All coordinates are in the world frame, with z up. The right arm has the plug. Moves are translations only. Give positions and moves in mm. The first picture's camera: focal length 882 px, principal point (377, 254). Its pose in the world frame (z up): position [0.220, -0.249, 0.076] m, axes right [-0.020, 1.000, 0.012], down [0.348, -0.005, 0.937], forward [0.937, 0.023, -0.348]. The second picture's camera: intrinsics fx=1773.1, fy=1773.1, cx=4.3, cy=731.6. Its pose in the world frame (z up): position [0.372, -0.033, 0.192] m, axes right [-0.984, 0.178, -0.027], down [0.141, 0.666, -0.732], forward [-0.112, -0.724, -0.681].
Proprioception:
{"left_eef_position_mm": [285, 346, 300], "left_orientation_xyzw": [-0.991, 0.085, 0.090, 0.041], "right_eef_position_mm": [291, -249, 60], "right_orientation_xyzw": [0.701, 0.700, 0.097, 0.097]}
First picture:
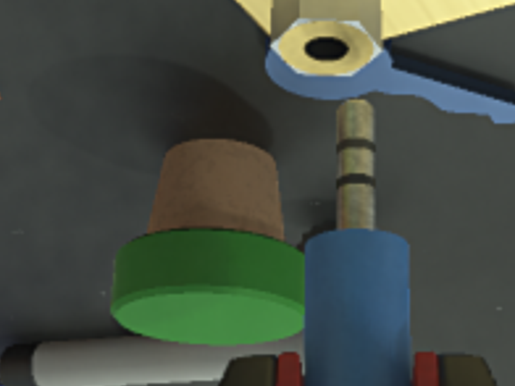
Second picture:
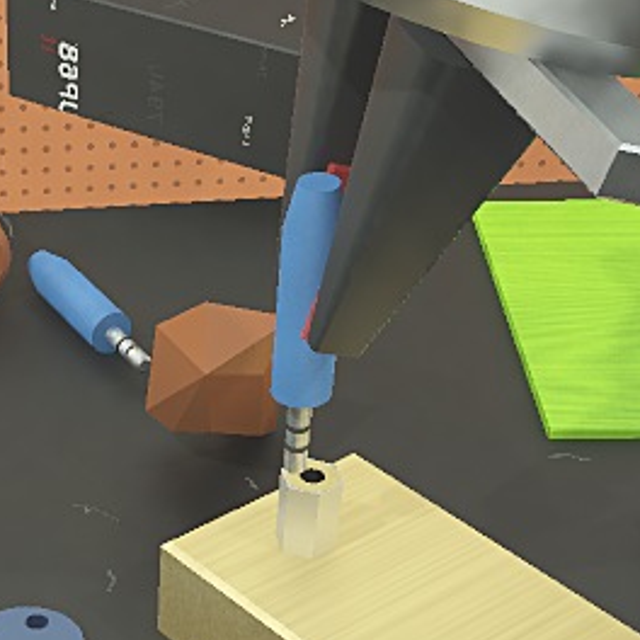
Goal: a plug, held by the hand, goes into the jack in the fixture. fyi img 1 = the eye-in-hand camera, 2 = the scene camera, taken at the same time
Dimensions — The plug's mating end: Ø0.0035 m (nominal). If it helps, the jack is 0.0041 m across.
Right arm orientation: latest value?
[0.701, 0.700, 0.097, 0.097]

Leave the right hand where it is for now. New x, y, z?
[291, -249, 60]
